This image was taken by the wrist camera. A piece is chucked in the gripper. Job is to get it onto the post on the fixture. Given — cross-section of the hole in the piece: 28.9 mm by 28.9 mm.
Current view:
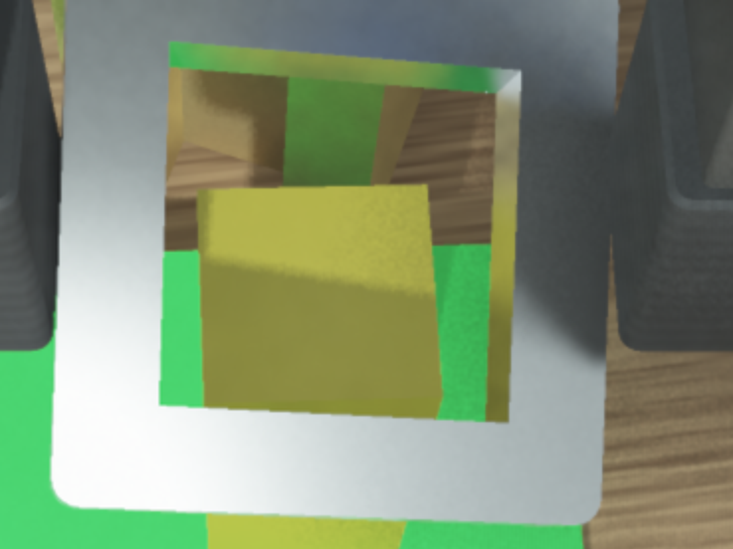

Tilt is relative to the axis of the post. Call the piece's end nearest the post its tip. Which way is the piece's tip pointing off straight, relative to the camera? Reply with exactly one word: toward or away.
away

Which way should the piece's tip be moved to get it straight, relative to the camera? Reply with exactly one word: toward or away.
toward

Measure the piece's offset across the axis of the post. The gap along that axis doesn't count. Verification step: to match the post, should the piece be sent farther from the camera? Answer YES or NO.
YES

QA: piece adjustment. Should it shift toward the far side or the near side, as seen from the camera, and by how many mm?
Far side, 3 mm

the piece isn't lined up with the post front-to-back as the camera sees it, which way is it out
forward, toward the camera

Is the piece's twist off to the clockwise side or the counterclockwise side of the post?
clockwise

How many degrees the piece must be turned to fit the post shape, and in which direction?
3° counterclockwise

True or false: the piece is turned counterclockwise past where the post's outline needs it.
False

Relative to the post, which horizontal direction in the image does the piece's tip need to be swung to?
Right
